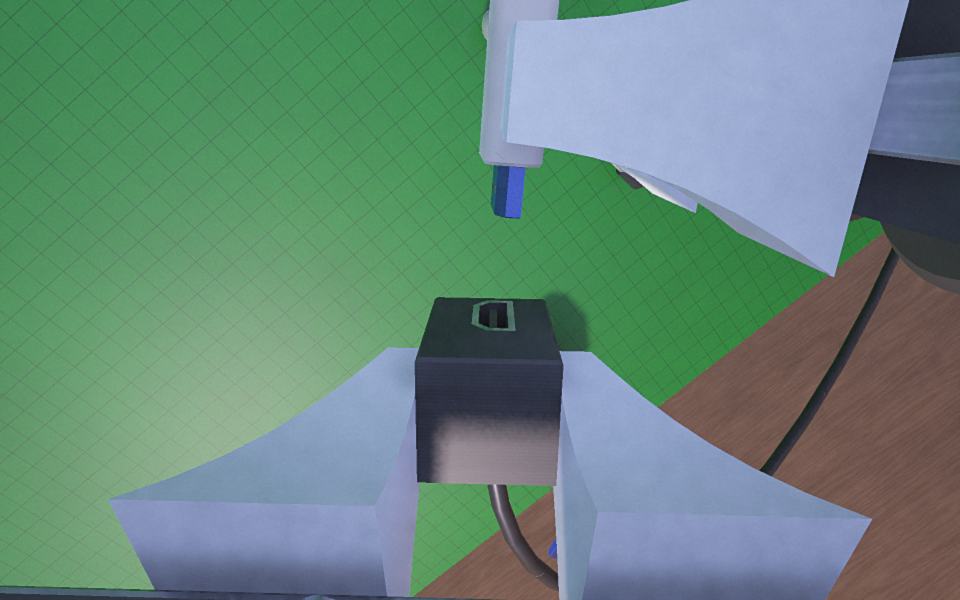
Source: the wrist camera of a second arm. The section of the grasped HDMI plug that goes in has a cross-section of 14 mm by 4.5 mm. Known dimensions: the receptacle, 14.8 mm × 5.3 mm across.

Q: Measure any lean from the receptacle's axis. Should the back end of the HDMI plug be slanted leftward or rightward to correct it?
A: It should be slanted leftward.
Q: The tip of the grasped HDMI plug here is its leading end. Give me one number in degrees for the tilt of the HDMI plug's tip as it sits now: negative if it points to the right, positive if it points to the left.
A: +3°
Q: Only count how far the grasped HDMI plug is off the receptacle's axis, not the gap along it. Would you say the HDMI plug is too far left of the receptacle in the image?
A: No
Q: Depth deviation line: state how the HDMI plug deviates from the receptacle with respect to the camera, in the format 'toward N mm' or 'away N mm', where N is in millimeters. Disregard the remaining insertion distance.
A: away 5.3 mm
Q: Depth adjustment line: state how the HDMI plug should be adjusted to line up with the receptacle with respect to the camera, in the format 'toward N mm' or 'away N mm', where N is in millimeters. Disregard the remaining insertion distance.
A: toward 5.3 mm
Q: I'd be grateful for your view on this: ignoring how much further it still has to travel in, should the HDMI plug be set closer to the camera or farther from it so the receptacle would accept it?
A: closer
